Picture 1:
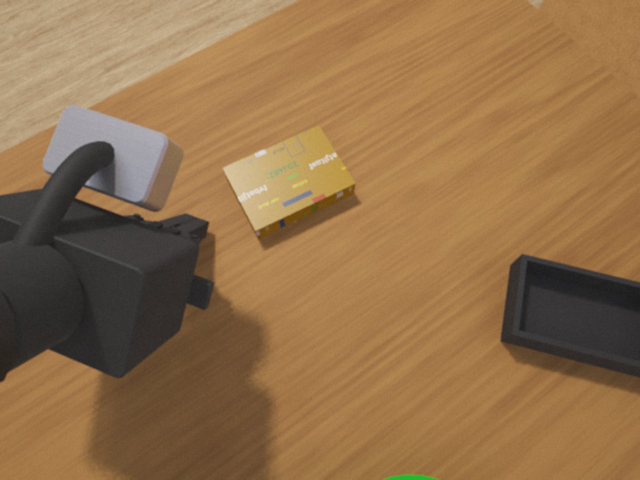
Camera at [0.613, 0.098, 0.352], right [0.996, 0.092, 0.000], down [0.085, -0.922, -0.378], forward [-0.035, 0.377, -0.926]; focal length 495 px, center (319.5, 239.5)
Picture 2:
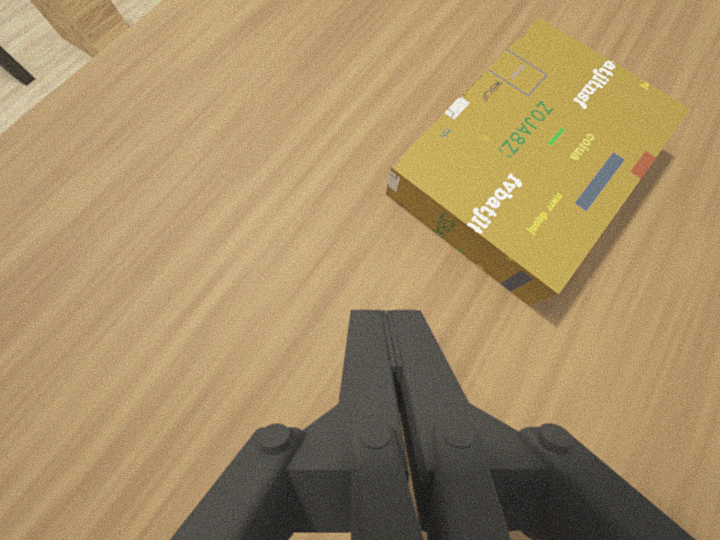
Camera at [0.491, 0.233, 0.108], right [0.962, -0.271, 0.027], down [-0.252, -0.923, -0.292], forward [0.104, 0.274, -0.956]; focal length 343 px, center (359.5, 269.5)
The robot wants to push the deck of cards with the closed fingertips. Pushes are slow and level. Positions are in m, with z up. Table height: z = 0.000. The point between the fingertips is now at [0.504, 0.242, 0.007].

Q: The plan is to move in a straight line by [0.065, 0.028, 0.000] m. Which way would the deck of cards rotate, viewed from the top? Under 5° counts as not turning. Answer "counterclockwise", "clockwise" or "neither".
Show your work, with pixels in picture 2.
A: The push goes from [385, 330] to [547, 196].
In picture 2, it goes mostly right.
The center of mass is at [533, 152].
The push's line passes below the center of mass.
Pushing right, below the center of mass, turns it counterclockwise.
Answer: counterclockwise
